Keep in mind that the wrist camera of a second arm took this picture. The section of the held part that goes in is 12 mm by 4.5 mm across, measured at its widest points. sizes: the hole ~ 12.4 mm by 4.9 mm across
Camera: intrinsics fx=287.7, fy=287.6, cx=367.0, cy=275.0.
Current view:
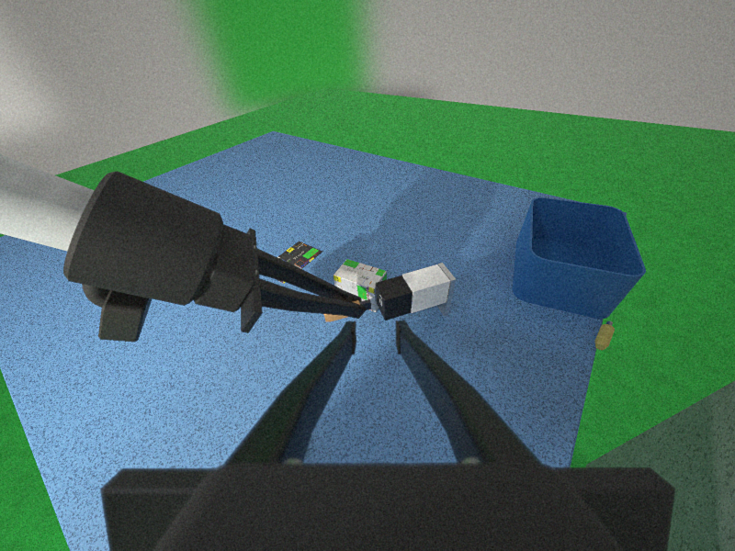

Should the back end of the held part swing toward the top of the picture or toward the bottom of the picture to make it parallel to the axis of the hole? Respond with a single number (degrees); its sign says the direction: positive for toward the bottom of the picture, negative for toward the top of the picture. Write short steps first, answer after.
Leading end at x=370, y=304
50 mm back along its center line: x=325, y=316
If it were straight, that would be at x=326, y=317
The difference has a component of 1.3 px toward the top of the picture
At about 0.94 px/mm, that's 1.3 / 0.94 = 1.4 mm
Its back end leans asin(1.4 / 50) = 2° that way, so its leading end points toward the bottom of the picture
So: 2
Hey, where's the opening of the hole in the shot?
x=380, y=300
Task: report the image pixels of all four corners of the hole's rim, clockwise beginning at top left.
x=380, y=295, x=381, y=298, x=381, y=305, x=380, y=302
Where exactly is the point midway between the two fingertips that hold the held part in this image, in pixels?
x=359, y=307
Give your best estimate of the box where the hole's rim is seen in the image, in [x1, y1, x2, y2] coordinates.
[380, 295, 381, 305]
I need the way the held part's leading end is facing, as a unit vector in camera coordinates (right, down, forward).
[0.96, -0.24, 0.16]
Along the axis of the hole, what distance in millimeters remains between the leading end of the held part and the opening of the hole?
12.0 mm
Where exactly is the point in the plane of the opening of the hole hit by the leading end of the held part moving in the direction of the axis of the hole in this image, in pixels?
x=380, y=301
